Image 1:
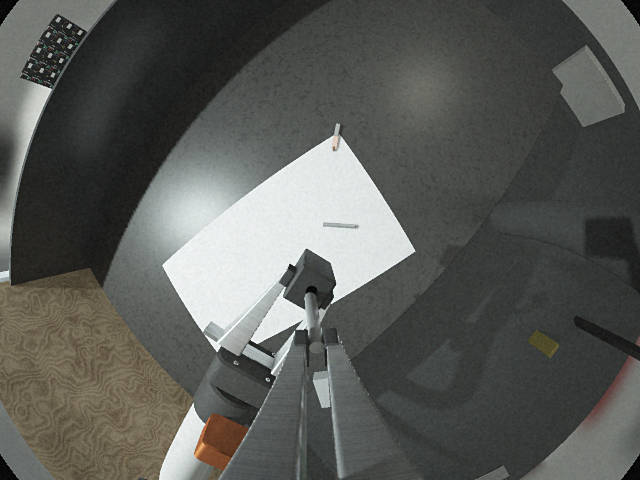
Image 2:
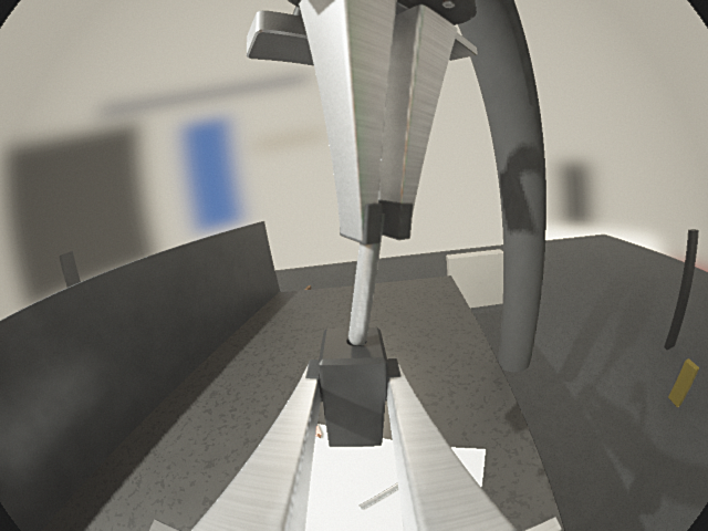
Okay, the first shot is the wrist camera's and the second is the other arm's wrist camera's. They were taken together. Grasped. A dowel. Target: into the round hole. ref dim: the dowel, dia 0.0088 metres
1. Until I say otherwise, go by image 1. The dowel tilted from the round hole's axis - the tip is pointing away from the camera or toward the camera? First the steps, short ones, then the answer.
Tip at (310, 295)
50 mm back along its center line: (315, 335)
If it were straight, that would be at (308, 327)
The difference has a component of 8.2 px away from the camera
At about 1.44 px/mm, that's 8.2 / 1.44 = 5.7 mm
Its tail end leans asin(5.7 / 50) = 7° that way, so its tip points toward the camera
=> Toward
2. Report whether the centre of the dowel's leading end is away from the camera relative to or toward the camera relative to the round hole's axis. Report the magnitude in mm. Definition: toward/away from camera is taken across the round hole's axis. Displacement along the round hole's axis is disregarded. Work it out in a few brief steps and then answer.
Image 1: tip at (310, 295), round hole at (312, 291)
Image 2: tip at (357, 343), round hole at (356, 340)
Let g be the gap along the axis, d the offset away from image 1's camera, and s the offset to the right in image 1
s ≈ -1.5 mm
In image 1 it looks 2.8 mm out along the axis: 0.36 g + 0.93 d + 0.01 s = 2.8
In image 2 it looks -1.4 mm out along the axis: 0.86 g - 0.44 d + 0.26 s = -1.4
Solving: g = 0.3 mm, d = 2.9 mm
=> Away, 2.9 mm
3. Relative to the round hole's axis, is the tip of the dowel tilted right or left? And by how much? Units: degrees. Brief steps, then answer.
Tip at (310, 295)
50 mm back along its center line: (315, 335)
If it were straight, that would be at (308, 327)
The difference has a component of 6.9 px right
At about 1.72 px/mm, that's 6.9 / 1.72 = 4.0 mm
Its tail end leans asin(4.0 / 50) = 5° that way, so its tip points left
=> Left, 5°
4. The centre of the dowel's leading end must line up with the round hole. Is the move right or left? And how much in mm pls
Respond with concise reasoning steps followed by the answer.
Tip at (310, 295), round hole at (312, 291)
Gap along the axis ≈ 0.3 mm
Pushed straight in, it lands at (310, 295)
Its miss has a component of 2.0 px left
Scale that way ≈ 1.3 px/mm
Offset = 2.0 / 1.3 = 1.5 mm
=> Right, 1.5 mm
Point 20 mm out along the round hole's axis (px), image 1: (311, 302)
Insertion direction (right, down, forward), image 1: [-0.02, -0.15, 0.99]
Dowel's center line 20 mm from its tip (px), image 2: (362, 306)
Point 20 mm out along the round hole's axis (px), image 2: (355, 303)
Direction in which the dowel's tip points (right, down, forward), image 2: [-0.11, 0.95, 0.30]
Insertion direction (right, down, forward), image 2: [0.02, 0.97, 0.25]
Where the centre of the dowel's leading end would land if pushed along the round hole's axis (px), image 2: (357, 344)
